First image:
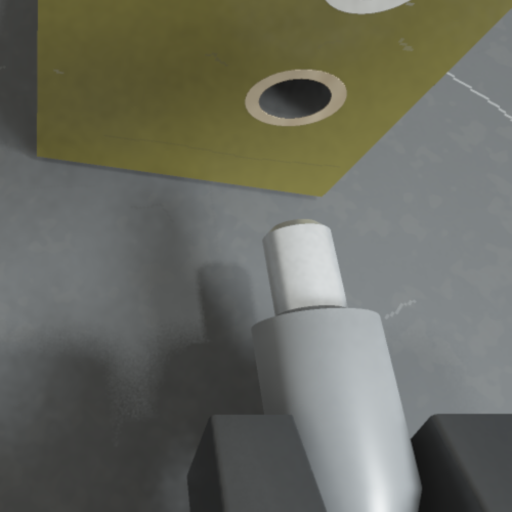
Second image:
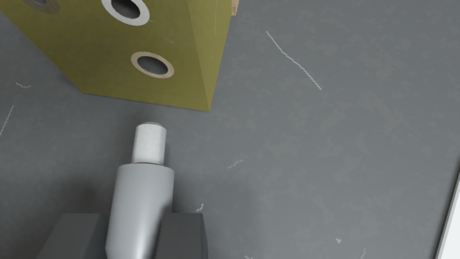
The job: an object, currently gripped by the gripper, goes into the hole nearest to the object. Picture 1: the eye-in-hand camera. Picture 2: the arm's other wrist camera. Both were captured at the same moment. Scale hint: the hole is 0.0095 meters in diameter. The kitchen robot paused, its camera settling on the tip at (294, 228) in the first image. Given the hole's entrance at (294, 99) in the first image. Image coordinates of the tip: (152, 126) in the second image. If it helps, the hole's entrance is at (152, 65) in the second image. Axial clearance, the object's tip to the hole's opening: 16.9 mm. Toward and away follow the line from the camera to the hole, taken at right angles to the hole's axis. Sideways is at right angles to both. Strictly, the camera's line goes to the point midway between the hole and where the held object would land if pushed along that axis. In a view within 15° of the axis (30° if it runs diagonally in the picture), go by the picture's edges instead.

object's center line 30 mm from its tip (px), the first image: (338, 451)
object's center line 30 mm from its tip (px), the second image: (139, 230)
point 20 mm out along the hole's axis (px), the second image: (132, 125)
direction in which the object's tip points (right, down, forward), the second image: [0.00, -0.92, 0.39]
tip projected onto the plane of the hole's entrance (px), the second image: (166, 79)
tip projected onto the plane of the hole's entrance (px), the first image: (294, 128)

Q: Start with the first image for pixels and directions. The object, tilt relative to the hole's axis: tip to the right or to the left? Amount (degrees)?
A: left, 10°

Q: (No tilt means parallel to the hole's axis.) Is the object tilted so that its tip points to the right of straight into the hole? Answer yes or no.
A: no

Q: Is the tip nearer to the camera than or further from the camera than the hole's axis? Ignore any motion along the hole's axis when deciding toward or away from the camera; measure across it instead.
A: further

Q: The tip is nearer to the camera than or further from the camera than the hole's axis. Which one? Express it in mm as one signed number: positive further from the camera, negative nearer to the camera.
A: 7.3

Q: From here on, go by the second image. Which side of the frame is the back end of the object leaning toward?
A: Right
